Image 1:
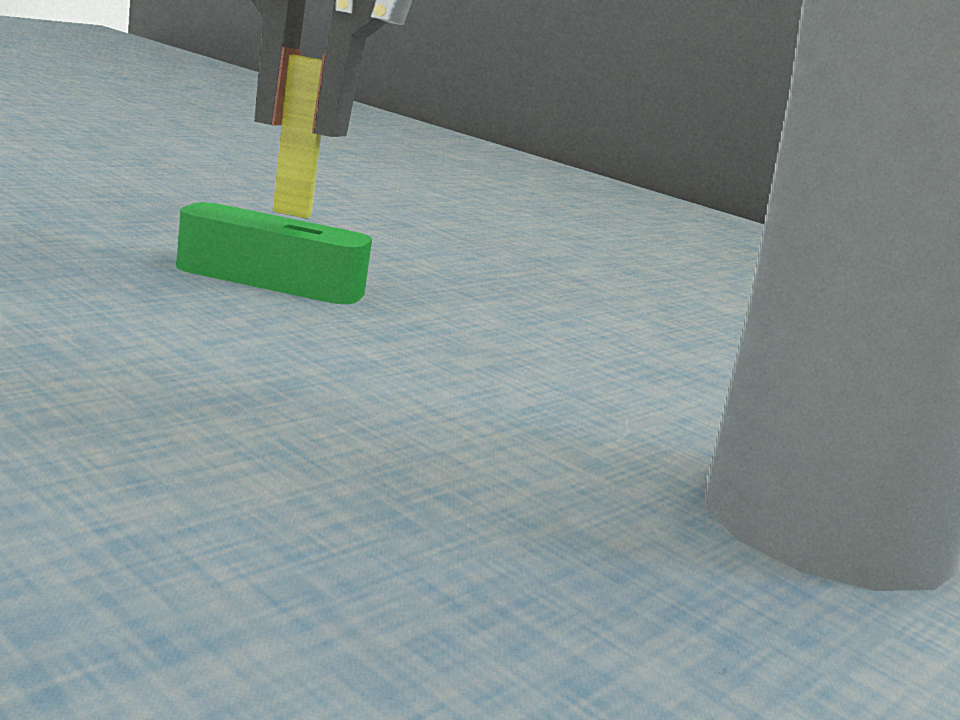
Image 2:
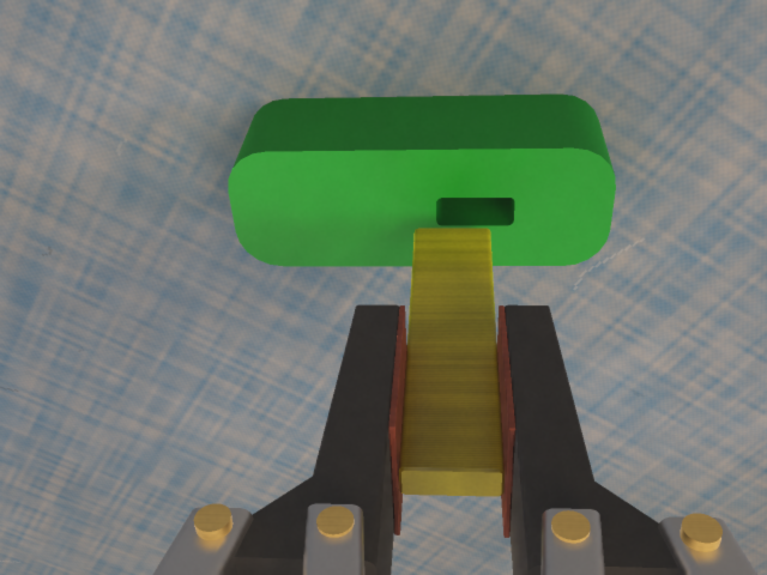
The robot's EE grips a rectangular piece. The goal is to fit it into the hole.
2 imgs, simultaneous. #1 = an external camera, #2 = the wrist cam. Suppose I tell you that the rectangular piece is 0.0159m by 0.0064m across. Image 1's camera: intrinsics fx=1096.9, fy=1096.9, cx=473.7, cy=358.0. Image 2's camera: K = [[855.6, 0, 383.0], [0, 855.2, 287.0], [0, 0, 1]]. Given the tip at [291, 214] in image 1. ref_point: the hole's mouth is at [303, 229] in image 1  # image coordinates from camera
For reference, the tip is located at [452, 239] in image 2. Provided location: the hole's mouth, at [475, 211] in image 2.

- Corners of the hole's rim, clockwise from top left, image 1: [282, 227], [287, 224], [324, 231], [319, 234]
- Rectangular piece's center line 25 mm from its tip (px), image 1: [298, 156]
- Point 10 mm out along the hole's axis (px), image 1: [306, 206]
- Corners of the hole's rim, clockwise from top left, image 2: [436, 197], [515, 197], [513, 225], [436, 225]
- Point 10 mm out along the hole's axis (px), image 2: [476, 238]
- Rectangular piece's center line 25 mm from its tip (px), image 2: [452, 314]
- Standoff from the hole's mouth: 6 mm
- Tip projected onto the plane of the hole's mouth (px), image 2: [452, 223]
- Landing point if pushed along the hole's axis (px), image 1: [290, 228]
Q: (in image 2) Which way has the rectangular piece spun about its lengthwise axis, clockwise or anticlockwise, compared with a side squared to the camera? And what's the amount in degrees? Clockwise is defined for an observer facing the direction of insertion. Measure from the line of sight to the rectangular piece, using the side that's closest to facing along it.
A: 0°
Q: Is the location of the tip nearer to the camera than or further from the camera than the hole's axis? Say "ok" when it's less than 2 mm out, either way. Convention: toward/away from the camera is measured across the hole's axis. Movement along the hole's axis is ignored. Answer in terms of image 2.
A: Further
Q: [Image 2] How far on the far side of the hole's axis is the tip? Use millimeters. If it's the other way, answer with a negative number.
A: +3
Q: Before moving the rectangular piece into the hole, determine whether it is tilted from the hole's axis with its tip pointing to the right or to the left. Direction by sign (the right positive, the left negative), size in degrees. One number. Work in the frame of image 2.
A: 0
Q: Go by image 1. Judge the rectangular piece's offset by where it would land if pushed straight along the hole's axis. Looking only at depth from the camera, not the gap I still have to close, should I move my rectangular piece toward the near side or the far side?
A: Toward the far side.
